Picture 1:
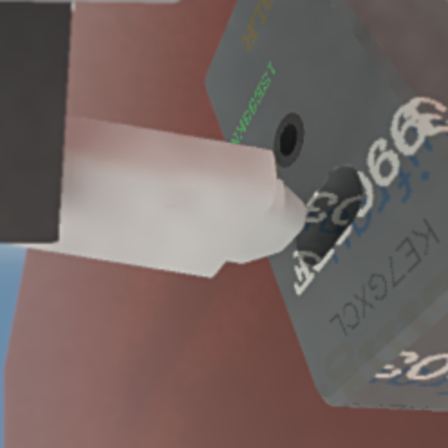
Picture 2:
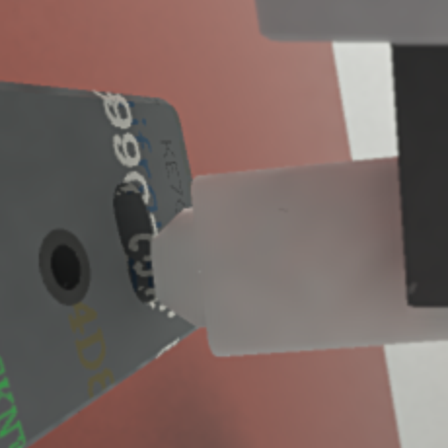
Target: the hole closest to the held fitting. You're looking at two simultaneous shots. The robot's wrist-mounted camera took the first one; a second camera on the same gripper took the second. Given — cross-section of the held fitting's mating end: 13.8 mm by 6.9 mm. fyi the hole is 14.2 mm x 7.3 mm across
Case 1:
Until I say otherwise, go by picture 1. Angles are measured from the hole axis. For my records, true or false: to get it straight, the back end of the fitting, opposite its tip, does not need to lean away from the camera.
True
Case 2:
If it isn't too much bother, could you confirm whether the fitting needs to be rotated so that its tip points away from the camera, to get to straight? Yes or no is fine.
Yes
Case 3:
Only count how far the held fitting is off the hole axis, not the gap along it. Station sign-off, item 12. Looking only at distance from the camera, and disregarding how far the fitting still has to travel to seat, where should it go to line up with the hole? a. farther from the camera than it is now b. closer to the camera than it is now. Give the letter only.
b
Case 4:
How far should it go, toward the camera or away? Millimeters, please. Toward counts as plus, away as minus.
+3.2 mm
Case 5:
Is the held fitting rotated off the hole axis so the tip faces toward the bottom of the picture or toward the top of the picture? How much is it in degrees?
5° down
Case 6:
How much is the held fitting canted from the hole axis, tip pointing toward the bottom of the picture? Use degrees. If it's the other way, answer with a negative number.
5
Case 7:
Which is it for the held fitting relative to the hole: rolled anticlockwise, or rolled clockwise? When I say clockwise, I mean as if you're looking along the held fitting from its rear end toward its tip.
clockwise
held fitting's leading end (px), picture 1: (288, 227)
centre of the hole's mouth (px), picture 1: (324, 217)
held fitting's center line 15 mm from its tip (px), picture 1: (169, 207)
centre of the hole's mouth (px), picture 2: (140, 243)
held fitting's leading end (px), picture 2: (164, 270)
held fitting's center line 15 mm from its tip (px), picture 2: (288, 260)
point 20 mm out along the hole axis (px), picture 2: (312, 225)
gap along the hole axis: 2.6 mm
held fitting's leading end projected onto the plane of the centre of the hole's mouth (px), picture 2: (141, 273)
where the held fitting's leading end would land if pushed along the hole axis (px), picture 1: (308, 228)
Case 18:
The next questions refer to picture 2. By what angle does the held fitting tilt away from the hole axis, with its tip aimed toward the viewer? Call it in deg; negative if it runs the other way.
-7
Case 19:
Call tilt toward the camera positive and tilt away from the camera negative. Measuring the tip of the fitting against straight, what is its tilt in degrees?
-7°
